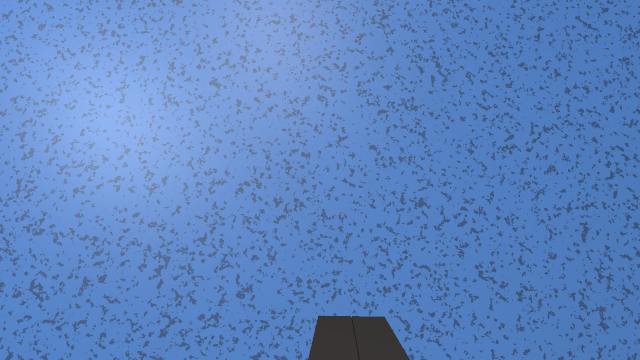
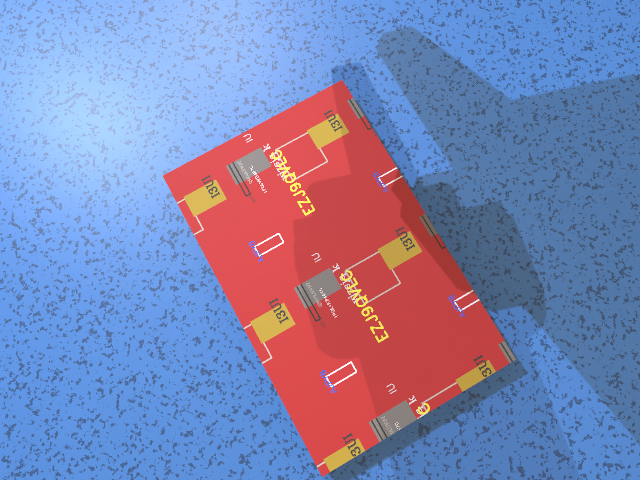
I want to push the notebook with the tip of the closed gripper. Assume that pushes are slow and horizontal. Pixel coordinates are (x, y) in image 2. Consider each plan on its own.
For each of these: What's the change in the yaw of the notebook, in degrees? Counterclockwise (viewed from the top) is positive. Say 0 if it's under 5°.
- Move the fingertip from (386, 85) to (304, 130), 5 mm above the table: 19
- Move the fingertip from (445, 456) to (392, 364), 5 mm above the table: 0
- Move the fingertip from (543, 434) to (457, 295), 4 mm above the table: 12
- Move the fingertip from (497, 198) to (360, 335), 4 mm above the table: -36
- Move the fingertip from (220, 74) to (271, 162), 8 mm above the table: 0
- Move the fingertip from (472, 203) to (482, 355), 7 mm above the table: -12
